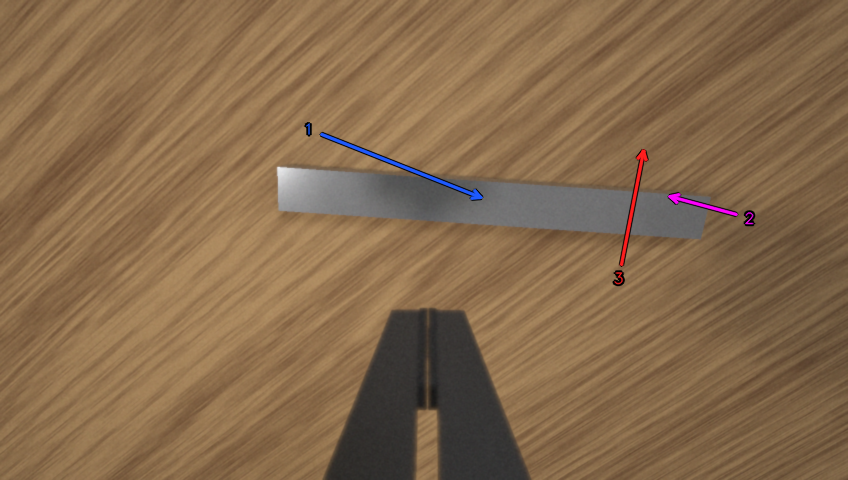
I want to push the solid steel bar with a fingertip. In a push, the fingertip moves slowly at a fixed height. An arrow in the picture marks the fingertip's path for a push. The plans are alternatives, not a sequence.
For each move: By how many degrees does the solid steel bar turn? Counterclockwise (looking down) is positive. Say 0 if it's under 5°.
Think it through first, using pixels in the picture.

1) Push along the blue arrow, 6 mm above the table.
Center of mass: (491, 201)
Path: (321, 134) to (480, 197)
The line of the push goes through the center of mass.
The fingertip meets that side 72° from head-on, so it slides along it, and the force ends up right of the center of mass.
That turns it counterclockwise.
Answer: 6

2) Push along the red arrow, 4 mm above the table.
Center of mass: (491, 201)
Path: (621, 264) to (643, 151)
Looking along the push, its line passes 78 mm right of the center of mass.
Pushing on the right turns it counterclockwise.
Answer: 20
